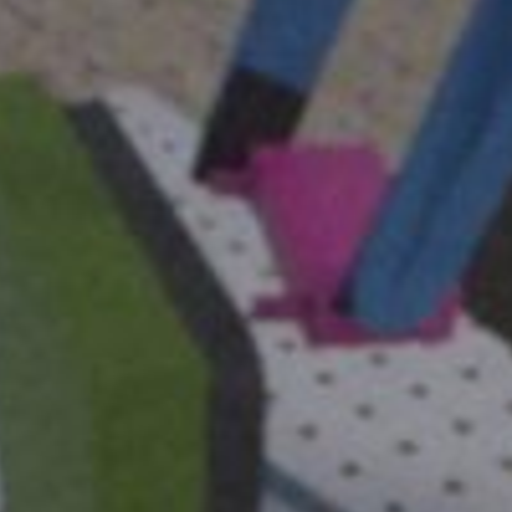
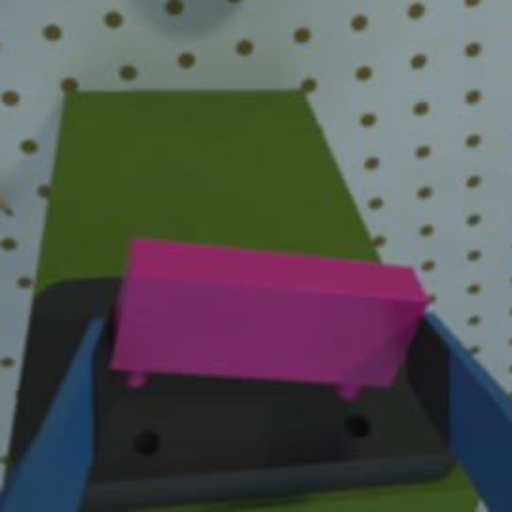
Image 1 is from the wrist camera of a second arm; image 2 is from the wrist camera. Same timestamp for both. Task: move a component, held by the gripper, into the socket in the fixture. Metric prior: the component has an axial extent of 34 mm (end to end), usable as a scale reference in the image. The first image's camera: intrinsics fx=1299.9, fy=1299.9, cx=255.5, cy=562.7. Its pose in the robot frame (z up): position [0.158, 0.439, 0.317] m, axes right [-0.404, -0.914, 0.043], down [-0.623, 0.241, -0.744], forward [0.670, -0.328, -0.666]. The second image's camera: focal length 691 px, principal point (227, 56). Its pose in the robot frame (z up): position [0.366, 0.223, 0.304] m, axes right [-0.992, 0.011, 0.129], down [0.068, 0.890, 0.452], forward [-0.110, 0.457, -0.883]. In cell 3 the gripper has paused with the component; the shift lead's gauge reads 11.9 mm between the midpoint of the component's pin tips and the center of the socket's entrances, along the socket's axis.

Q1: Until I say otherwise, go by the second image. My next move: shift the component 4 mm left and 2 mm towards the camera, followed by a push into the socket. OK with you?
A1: No. That move goes the wrong way. Swing the component's tail end 9 degrees left and 2 degrees towards the camera, pivoting on its leading end. Move the component 4 mm right and 2 mm towards the camera. Then guide it straight in.

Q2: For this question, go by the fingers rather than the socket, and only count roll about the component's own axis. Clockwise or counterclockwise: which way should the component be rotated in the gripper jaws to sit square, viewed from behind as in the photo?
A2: Clockwise

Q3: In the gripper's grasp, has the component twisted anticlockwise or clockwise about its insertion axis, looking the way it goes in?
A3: Anticlockwise
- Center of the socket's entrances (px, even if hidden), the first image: (170, 244)
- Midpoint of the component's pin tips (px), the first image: (229, 242)
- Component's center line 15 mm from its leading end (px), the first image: (312, 238)
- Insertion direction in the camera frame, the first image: [-0.94, 0.19, -0.27]
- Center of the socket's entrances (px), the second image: (255, 433)
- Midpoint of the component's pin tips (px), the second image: (242, 385)
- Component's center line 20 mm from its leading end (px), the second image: (265, 319)
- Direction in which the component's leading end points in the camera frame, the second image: [-0.23, 0.88, 0.42]
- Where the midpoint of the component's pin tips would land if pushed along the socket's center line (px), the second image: (238, 422)
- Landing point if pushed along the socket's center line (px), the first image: (165, 251)
